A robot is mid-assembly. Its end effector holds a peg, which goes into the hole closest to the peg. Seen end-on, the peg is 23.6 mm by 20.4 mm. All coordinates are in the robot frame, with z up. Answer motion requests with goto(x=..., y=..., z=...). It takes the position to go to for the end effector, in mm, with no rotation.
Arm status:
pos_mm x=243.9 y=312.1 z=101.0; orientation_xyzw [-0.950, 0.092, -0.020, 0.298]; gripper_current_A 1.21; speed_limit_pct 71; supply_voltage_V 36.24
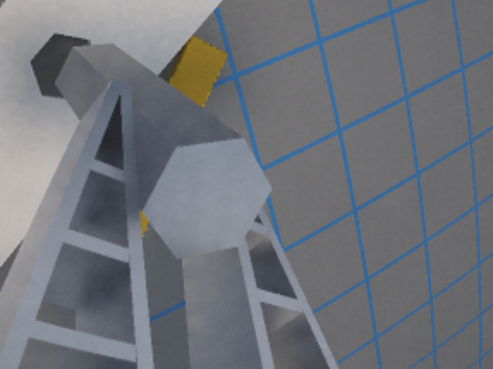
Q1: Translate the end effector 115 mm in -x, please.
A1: goto(x=128.9, y=312.1, z=101.0)
